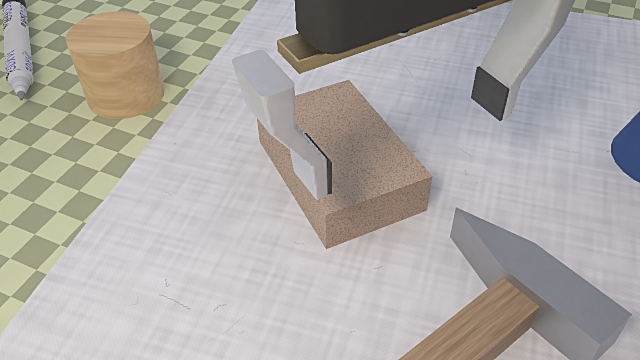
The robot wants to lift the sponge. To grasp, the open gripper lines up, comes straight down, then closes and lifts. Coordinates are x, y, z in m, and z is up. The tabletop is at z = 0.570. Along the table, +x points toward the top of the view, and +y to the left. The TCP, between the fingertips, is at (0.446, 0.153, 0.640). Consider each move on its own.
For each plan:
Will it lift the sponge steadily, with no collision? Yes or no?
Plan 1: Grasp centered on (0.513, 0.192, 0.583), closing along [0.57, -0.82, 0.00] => Yes
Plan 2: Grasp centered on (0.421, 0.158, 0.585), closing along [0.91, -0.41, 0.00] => No
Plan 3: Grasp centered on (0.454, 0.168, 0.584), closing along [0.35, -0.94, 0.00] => Yes
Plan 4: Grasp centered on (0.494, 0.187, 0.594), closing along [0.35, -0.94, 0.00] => Yes
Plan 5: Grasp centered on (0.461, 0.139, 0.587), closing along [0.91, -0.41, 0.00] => No
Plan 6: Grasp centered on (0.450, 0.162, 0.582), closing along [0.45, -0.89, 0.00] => Yes
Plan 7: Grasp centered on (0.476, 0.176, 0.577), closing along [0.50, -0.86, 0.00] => Yes
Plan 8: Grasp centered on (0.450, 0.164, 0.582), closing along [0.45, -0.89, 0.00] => Yes
